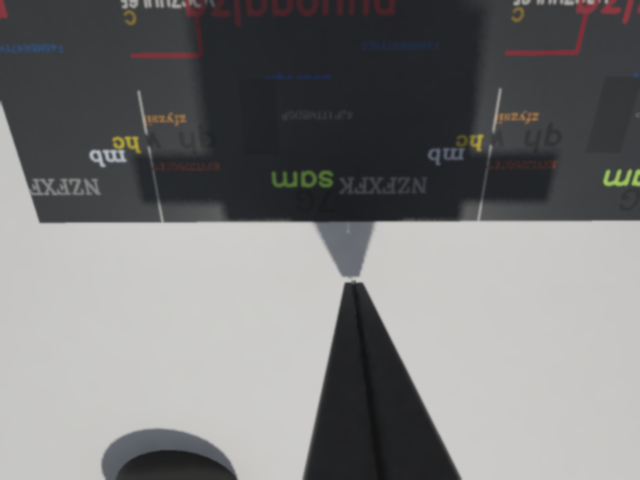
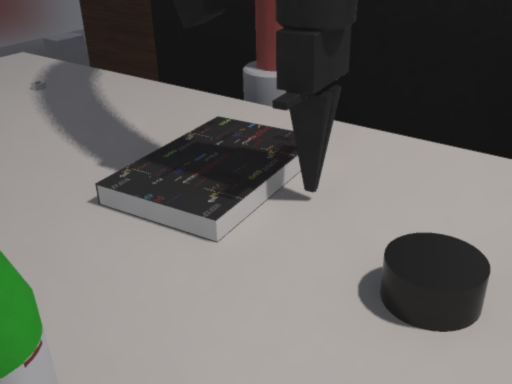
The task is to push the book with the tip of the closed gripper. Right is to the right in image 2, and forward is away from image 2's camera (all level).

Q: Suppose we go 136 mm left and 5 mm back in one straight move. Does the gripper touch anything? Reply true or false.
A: true
